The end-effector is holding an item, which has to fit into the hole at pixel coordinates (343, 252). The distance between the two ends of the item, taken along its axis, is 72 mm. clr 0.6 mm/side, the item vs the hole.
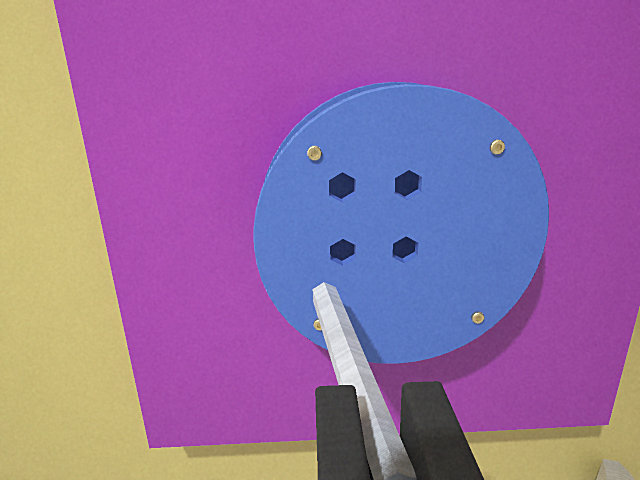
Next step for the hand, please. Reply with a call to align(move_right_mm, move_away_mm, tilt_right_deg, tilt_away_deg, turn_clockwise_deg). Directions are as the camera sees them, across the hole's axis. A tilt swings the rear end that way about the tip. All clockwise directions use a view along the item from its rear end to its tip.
align(8.1, -8.5, -7, -1, 0)
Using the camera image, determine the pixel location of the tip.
[324, 294]
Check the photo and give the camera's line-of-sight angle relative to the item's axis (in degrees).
29 degrees
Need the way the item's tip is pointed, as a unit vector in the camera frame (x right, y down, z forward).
[-0.16, -0.35, 0.92]
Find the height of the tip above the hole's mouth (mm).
11 mm
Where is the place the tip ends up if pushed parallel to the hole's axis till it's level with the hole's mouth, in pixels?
[322, 279]
